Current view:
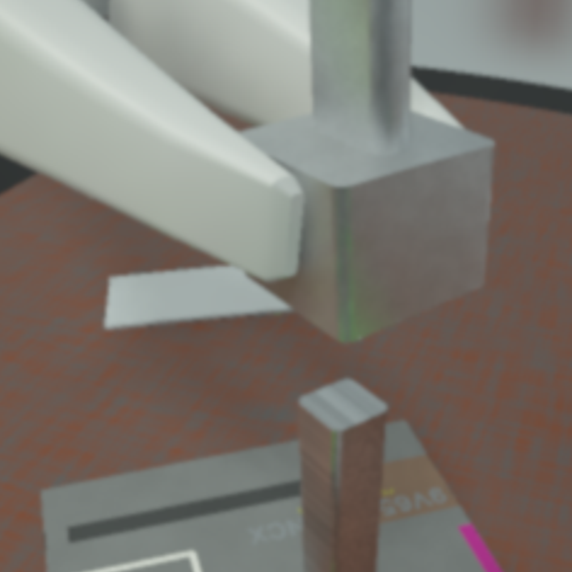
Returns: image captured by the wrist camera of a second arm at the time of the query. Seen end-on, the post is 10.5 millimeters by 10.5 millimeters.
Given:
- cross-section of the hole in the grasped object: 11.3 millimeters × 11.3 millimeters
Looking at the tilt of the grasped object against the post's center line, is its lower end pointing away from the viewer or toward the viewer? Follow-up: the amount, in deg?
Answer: 2° away

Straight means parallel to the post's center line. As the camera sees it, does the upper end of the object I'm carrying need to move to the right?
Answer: Yes

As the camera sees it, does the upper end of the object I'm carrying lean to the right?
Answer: No

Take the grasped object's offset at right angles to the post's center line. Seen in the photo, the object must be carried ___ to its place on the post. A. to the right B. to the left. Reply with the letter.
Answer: B

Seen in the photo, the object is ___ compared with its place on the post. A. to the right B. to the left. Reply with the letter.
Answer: A

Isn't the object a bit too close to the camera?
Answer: Yes

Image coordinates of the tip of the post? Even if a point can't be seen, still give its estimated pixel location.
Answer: (342, 404)

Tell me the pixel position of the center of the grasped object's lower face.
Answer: (362, 277)

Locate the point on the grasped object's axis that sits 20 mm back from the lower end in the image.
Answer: (360, 125)

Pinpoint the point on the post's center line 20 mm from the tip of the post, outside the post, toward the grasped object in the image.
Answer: (345, 287)

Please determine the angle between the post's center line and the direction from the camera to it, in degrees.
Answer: 54

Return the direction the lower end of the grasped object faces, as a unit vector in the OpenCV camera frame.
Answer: [0.00, 0.75, 0.67]

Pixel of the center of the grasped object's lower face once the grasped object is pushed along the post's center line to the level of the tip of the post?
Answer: (356, 447)

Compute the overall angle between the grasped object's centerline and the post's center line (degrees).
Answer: 4
